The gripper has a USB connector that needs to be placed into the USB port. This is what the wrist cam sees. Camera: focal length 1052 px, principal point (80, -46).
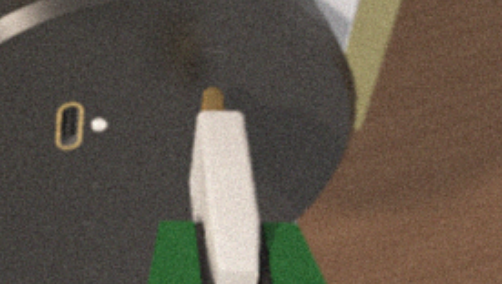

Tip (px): (210, 107)
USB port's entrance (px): (69, 126)
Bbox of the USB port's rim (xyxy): [59, 105, 80, 146]
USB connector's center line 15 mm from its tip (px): (221, 195)
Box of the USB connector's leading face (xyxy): [199, 86, 221, 127]
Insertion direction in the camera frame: [-0.17, -0.62, 0.77]
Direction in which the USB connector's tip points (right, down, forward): [0.01, -0.62, 0.78]
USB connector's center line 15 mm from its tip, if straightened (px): (242, 194)
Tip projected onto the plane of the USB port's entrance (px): (203, 88)

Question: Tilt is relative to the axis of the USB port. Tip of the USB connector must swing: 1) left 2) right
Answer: 1

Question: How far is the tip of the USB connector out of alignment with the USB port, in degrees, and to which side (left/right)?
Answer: 10 degrees, right

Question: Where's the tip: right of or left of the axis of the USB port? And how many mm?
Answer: Right, 19.5 mm

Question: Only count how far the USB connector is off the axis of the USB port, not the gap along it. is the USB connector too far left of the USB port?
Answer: no

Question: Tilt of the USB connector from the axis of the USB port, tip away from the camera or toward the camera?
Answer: Away

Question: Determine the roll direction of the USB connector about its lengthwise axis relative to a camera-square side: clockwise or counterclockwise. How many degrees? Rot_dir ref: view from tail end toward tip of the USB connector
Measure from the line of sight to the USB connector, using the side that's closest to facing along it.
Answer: Clockwise, 10°

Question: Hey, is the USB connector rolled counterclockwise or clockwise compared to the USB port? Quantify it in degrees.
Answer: Counterclockwise, 2°
